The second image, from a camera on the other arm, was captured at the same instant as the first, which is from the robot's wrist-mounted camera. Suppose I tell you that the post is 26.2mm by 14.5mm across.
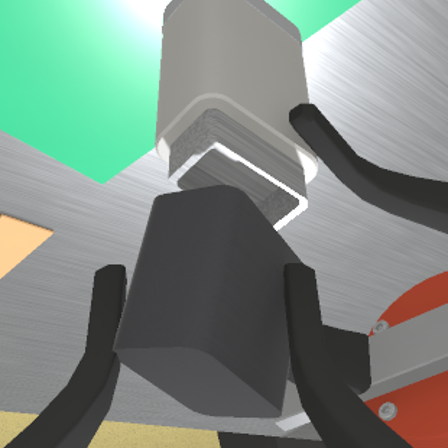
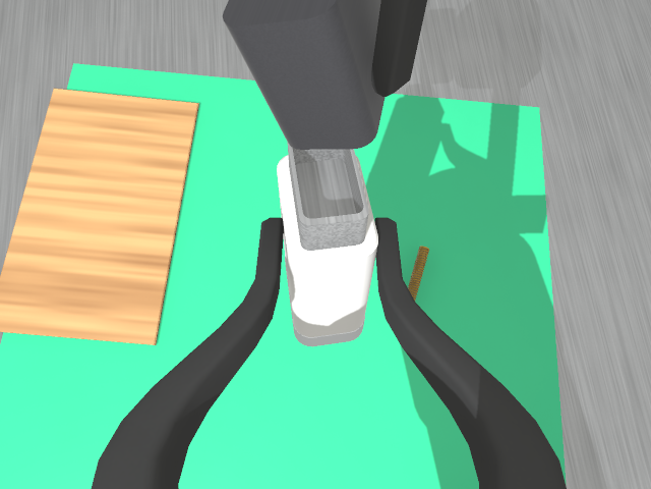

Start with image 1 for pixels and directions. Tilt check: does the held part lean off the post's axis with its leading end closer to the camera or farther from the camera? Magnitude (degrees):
Closer, 12 degrees

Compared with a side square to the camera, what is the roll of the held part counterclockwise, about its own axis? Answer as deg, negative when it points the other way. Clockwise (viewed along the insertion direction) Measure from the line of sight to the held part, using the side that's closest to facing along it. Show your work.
Across its leading end, its midline runs from x=190, y=241 to x=277, y=230
Square to the camera, that would run from x=183, y=225 to x=282, y=246
So it's rolled about 35° counterclockwise
Answer: 35

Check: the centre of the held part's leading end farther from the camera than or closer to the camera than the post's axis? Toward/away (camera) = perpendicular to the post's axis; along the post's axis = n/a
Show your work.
Image 1: leading end at x=232, y=236, post at x=239, y=193
Image 2: leading end at x=343, y=90, post at x=326, y=173
Let g be the gap along the axis, d the offset away from image 1's camera, and s the offset to the right in image 1
s ≈ -1.5 mm
In image 1 it looks 7.3 mm out along the axis: 0.69 g + 0.72 d + 0.01 s = 7.3
In image 2 it looks 16.1 mm out along the axis: 0.64 g - 0.61 d - 0.47 s = 16.1
Solving: g = 17.6 mm, d = -6.7 mm
Answer: Closer

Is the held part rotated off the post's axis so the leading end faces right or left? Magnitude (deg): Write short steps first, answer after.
Leading end at x=232, y=236
20 mm back along its center line: x=210, y=340
If it were straight, that would be at x=235, y=329
The difference has a component of 26.2 px left
At about 6.24 px/mm, that's 26.2 / 6.24 = 4.2 mm
Its rear end leans asin(4.2 / 20) = 12° that way, so its leading end points right
Answer: Right, 12 degrees

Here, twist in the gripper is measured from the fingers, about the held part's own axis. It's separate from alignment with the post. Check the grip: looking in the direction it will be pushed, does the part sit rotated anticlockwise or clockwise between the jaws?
It sits rotated anticlockwise between the jaws.

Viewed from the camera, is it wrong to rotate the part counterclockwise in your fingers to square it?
Yes

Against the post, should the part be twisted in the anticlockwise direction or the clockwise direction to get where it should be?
anticlockwise

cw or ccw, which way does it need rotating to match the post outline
ccw
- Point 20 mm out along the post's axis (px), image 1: x=242, y=270
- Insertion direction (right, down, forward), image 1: [0.00, -0.77, 0.63]
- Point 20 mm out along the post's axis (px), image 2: x=327, y=103
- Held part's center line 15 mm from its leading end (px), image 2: x=321, y=27
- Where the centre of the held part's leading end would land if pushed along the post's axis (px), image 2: x=339, y=151
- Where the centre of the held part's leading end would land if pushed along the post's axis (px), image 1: x=230, y=168

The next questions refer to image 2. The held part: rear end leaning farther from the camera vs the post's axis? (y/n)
No

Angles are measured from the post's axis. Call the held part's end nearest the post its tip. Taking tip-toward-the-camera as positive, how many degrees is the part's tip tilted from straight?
-3 degrees
